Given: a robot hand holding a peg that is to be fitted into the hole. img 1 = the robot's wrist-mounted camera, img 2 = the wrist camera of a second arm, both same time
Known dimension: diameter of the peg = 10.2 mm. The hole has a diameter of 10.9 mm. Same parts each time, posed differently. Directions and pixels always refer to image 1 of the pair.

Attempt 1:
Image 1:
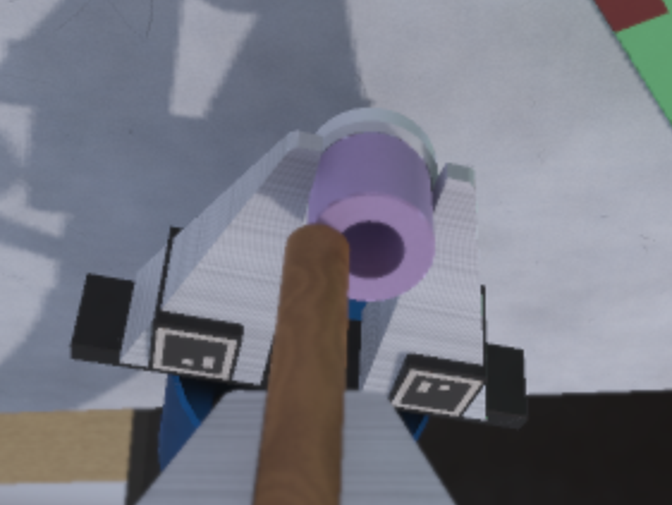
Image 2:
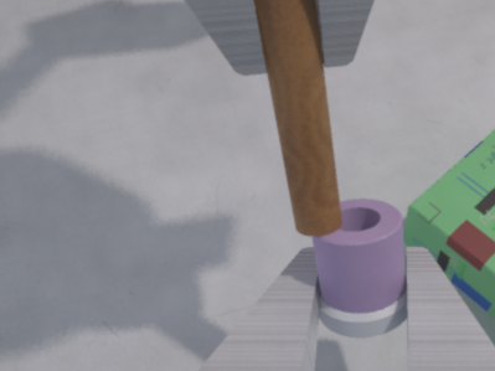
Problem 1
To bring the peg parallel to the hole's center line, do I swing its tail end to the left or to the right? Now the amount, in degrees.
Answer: 0°
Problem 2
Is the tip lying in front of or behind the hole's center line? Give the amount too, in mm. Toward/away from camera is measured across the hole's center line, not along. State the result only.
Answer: 0.4 mm behind
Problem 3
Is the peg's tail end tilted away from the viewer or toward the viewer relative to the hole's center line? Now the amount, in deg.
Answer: 0°
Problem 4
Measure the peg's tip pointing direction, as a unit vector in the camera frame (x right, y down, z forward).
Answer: [0.01, -0.68, 0.73]

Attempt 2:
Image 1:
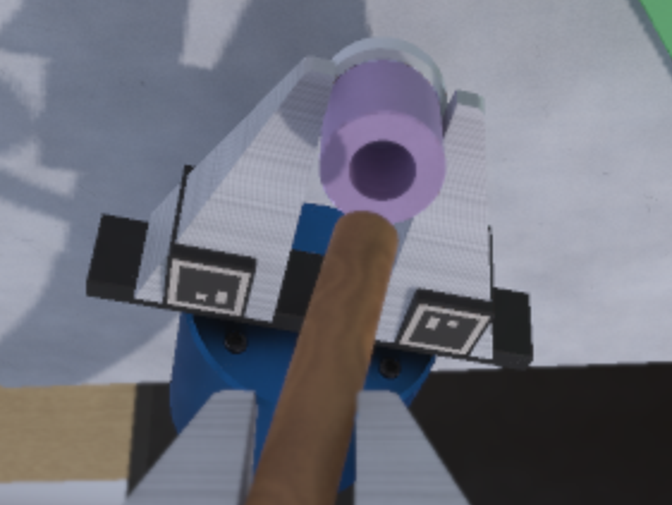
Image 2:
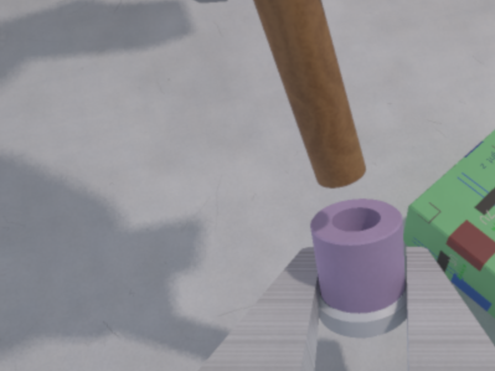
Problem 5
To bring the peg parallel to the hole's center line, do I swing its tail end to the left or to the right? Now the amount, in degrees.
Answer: 10° right
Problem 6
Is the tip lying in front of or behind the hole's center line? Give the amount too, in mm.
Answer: 4.0 mm behind
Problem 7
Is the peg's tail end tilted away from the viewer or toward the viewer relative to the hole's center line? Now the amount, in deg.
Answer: 5° away
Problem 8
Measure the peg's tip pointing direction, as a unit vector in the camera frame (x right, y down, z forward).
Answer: [0.18, -0.74, 0.65]

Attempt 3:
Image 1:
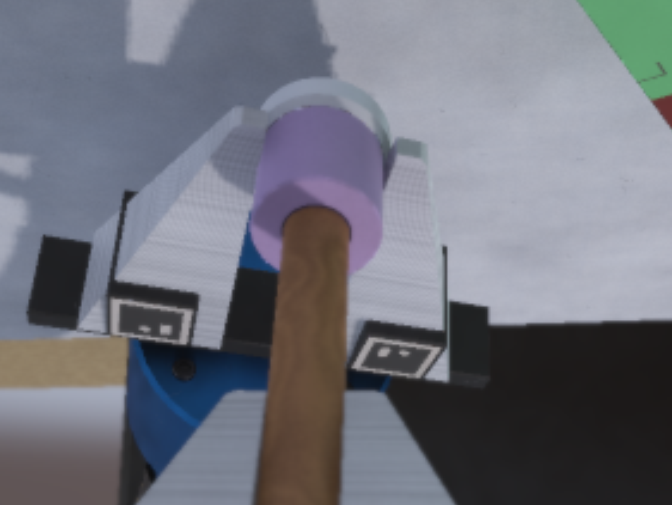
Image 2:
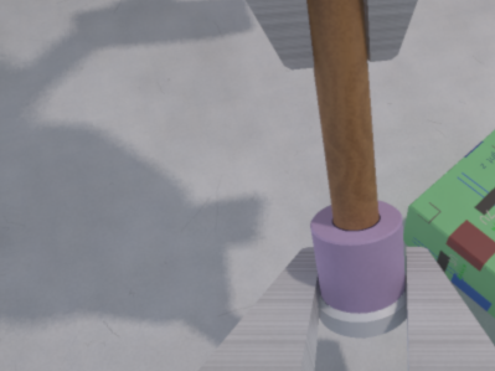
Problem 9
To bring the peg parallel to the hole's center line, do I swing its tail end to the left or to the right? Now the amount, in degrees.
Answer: 0°
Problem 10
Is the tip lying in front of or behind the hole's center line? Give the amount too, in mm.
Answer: 0.0 mm
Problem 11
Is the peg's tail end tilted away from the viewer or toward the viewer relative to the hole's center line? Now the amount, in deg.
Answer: 0°
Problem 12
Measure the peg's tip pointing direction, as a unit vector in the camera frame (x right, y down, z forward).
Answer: [0.01, -0.76, 0.65]
